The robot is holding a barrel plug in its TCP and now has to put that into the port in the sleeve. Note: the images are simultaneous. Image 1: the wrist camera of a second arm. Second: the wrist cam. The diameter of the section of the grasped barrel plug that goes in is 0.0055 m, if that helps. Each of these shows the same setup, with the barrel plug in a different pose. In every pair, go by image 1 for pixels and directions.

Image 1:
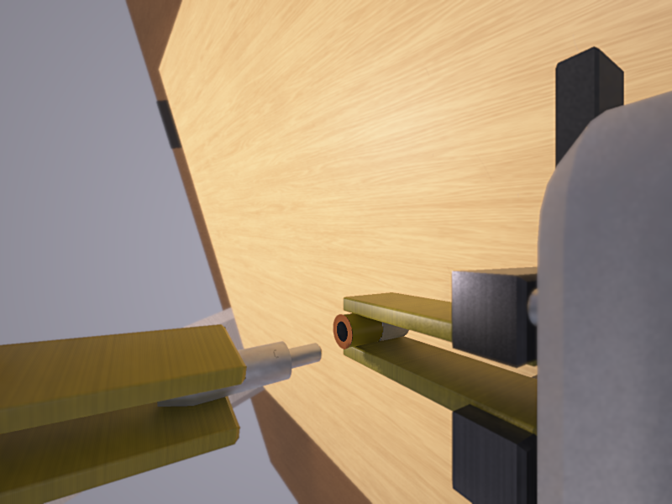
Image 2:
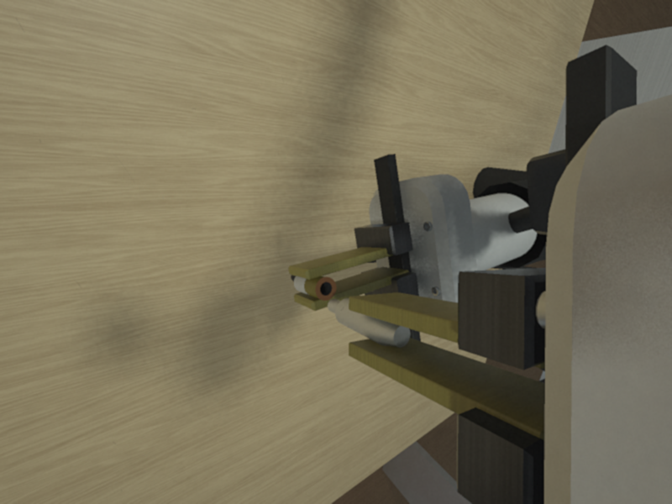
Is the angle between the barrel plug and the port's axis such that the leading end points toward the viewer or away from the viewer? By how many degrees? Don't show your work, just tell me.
1° toward
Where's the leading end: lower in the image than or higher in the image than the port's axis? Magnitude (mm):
5 mm lower
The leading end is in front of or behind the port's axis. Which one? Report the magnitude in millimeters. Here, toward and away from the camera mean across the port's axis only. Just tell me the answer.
4 mm behind
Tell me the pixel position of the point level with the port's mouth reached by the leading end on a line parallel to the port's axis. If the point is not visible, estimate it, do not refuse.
[338, 347]

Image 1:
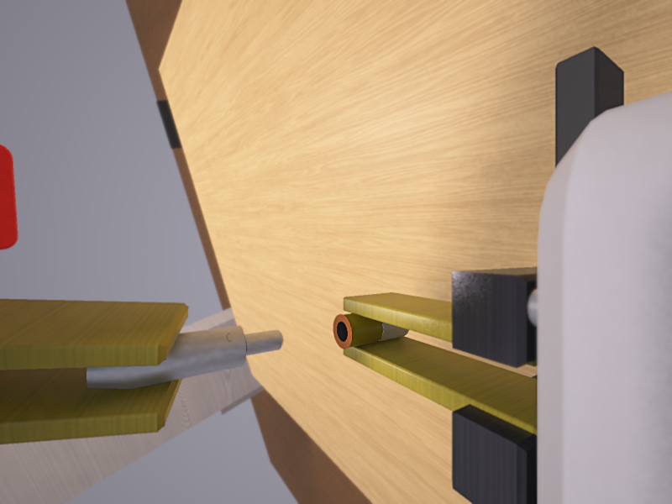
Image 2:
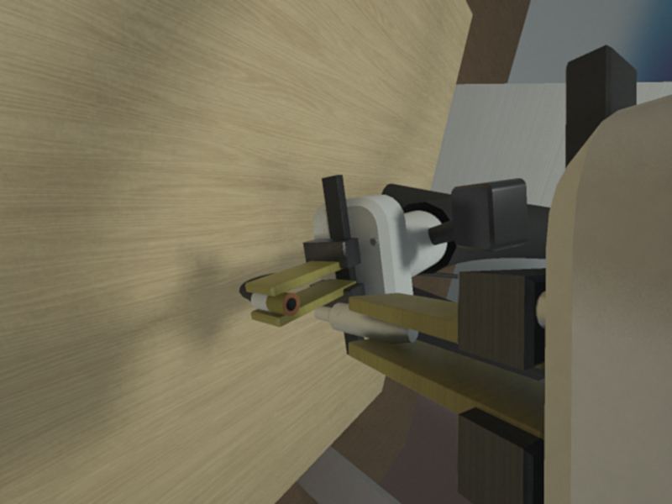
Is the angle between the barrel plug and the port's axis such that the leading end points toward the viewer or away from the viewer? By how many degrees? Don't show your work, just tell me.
1° toward
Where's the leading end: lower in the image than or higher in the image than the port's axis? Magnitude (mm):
1 mm higher
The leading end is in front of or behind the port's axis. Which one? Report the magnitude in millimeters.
2 mm behind
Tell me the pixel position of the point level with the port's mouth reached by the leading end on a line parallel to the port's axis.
[337, 329]

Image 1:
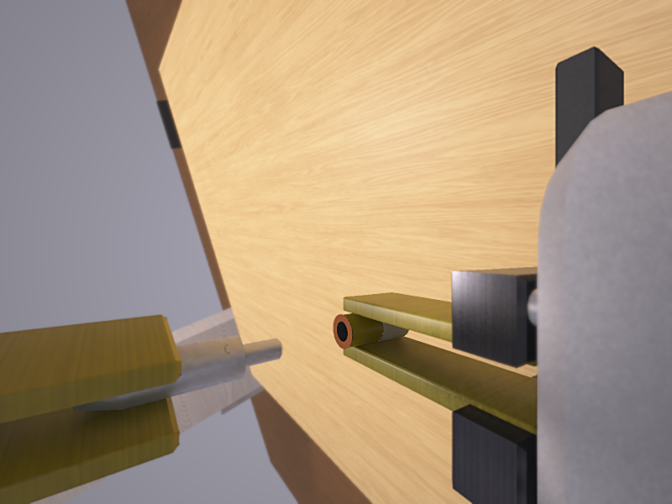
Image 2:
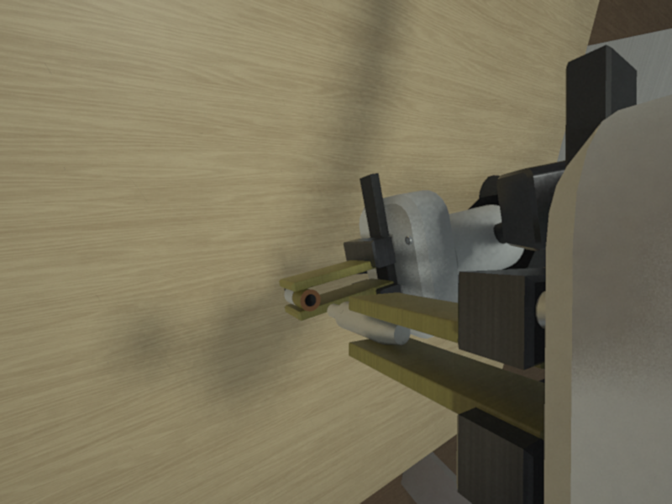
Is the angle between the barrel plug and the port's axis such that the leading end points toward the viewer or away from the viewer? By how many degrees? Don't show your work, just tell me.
3° away
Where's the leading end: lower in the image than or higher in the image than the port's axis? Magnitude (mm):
2 mm lower
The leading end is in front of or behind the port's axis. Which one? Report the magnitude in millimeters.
0 mm
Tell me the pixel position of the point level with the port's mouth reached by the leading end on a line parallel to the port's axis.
[343, 336]
